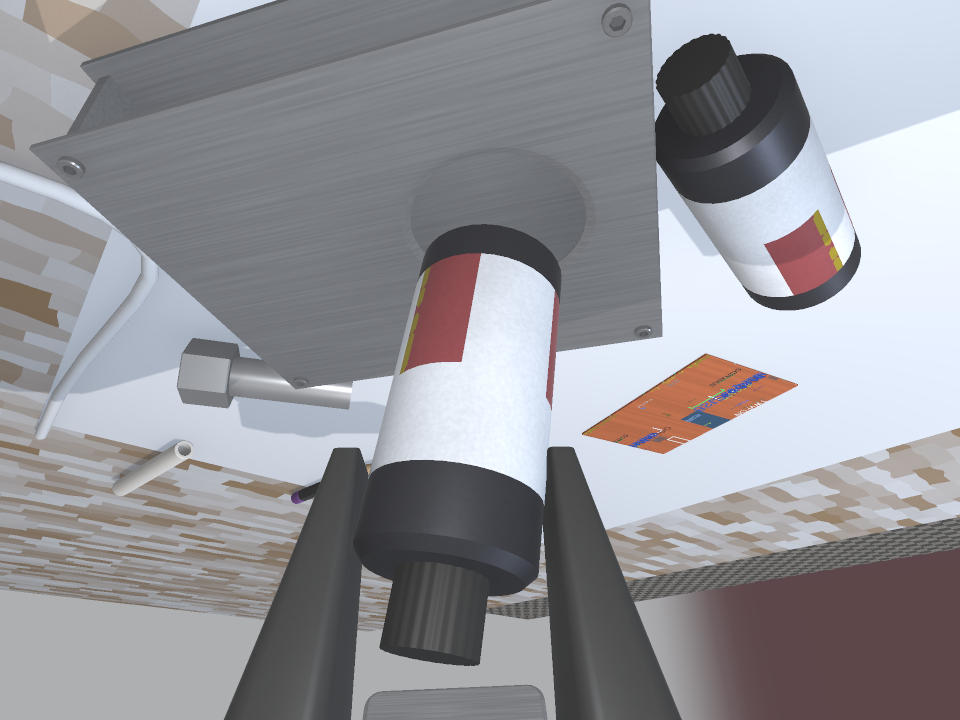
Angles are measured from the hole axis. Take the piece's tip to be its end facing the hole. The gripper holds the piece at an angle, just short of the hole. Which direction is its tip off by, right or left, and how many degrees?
Right, 7.3 degrees

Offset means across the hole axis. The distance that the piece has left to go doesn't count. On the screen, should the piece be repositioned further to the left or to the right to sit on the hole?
It should be repositioned further to the right.

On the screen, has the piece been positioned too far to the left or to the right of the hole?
It has been positioned too far to the left.

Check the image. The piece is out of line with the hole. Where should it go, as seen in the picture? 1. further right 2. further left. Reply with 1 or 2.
1

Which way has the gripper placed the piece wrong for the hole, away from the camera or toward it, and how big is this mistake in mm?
Away from the camera, 1.1 mm.

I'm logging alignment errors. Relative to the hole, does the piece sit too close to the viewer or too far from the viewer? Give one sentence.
It sits too far from the viewer.

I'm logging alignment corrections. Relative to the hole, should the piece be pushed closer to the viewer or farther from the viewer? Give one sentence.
It should be pushed closer to the viewer.
